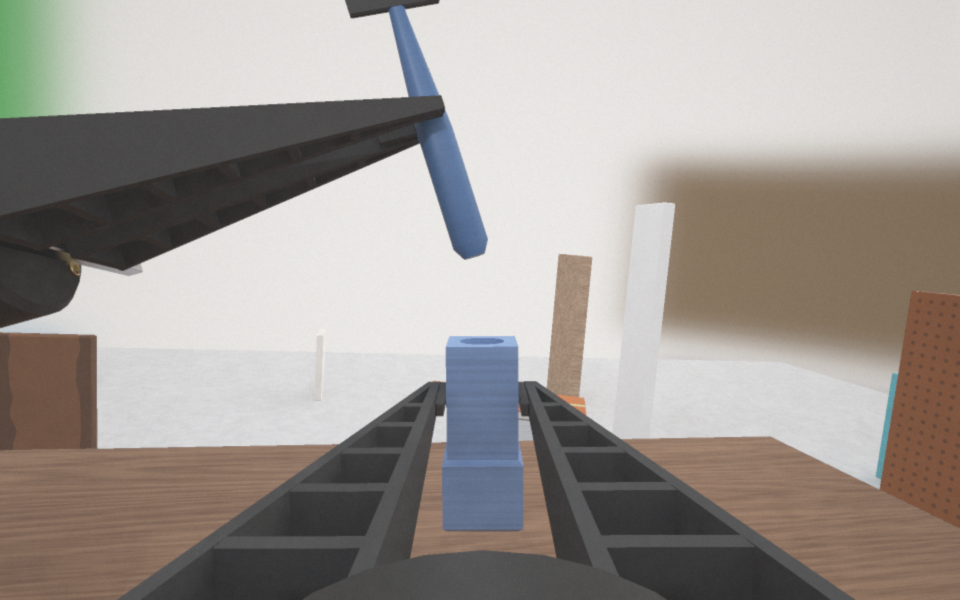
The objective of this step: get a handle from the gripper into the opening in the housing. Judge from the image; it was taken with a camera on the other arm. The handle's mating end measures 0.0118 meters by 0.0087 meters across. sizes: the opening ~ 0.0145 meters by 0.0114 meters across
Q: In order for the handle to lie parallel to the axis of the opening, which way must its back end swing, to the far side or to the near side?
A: near side
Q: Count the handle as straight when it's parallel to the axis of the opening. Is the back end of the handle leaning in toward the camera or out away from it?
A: away
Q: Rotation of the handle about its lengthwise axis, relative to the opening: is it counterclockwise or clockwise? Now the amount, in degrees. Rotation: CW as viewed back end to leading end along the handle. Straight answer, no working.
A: 13.4° counterclockwise
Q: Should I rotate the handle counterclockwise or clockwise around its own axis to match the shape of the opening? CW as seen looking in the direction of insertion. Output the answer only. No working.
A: clockwise
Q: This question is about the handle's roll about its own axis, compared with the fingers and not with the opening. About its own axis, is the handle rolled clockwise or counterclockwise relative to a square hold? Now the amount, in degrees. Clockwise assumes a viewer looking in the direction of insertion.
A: 3.2° counterclockwise
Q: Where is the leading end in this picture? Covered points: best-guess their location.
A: (474, 256)
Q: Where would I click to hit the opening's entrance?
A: (482, 341)
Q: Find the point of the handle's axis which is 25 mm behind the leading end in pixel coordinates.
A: (451, 182)
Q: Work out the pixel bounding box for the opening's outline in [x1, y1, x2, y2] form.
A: [460, 337, 504, 344]
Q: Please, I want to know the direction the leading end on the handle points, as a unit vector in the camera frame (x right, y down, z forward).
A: [0.30, 0.95, -0.03]
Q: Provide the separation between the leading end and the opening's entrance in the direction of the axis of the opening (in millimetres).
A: 27.3
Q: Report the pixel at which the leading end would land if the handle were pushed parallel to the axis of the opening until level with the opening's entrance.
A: (475, 341)
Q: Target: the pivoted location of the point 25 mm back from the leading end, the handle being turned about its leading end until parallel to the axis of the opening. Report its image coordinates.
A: (473, 176)
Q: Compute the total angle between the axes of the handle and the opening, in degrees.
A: 18.8
